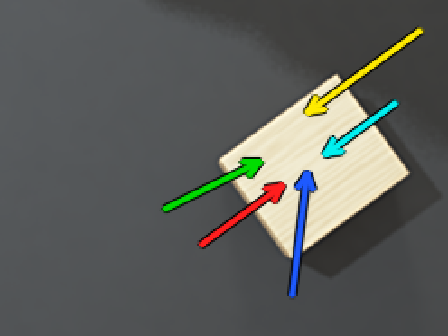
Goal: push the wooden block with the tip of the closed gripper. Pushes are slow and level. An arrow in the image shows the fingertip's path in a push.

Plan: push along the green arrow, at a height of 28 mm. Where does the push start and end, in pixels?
From (165, 208) to (259, 162)

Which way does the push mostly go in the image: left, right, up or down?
right

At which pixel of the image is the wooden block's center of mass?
(309, 167)

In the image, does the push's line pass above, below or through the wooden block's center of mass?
Above it

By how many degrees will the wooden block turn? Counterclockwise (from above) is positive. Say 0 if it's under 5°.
-14
